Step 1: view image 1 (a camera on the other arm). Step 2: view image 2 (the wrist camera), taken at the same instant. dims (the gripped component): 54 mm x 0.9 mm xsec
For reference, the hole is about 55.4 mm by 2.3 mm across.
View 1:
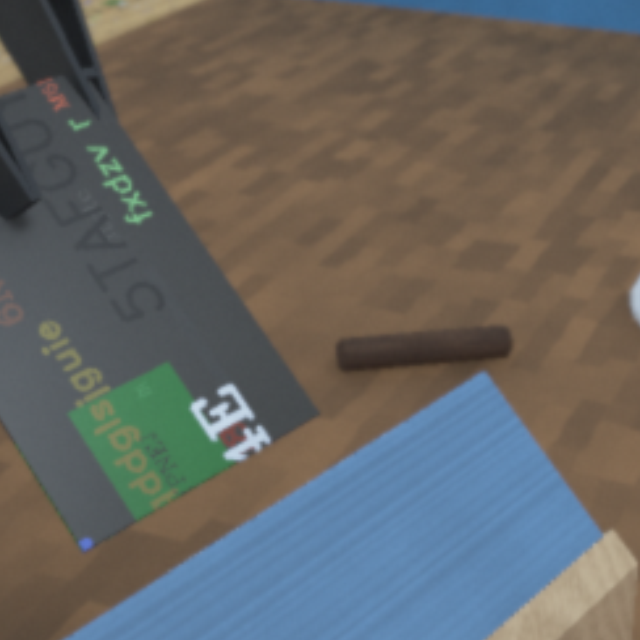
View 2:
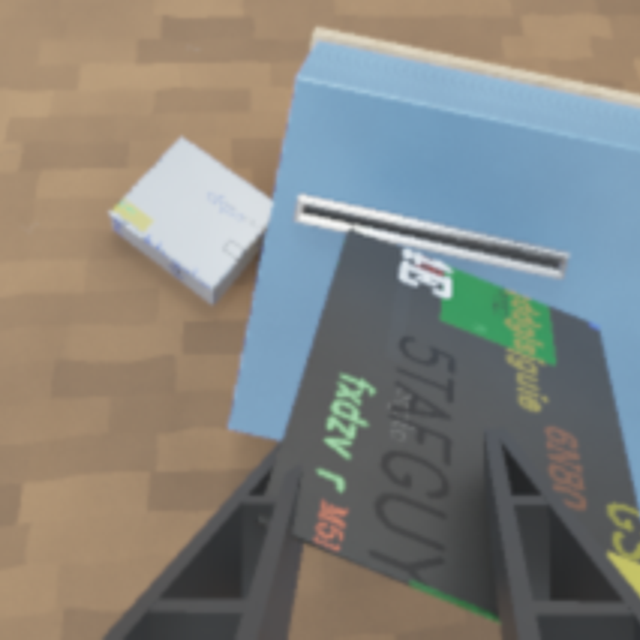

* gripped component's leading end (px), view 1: (209, 479)
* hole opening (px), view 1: (280, 501)
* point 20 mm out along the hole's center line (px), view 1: (218, 410)
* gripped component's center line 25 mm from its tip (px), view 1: (134, 366)
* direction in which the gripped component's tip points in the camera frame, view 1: [0.57, 0.79, -0.23]
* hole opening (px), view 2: (430, 238)
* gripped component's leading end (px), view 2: (472, 276)
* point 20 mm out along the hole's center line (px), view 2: (429, 280)
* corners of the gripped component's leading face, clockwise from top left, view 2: (355, 228), (592, 322), (590, 326), (353, 231)
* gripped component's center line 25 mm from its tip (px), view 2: (470, 341)
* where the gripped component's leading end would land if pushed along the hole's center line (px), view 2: (471, 255)
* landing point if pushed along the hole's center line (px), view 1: (241, 527)

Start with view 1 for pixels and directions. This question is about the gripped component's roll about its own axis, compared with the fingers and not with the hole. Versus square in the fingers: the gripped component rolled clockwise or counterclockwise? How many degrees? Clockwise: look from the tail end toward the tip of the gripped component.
21.3 degrees clockwise

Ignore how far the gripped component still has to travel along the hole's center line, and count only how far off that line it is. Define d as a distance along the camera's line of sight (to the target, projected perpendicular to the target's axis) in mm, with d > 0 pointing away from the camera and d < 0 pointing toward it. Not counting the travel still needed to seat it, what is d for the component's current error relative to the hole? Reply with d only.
-4.2

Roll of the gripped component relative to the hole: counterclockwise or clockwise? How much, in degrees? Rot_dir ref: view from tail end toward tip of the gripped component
9.2 degrees clockwise

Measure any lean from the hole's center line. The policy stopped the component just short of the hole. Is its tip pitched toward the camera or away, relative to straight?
Its tip is pitched toward the camera.

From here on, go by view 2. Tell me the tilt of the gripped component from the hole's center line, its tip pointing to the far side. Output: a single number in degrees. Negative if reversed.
-1.4

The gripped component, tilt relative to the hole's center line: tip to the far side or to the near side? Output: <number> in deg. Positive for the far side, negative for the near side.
-1.4
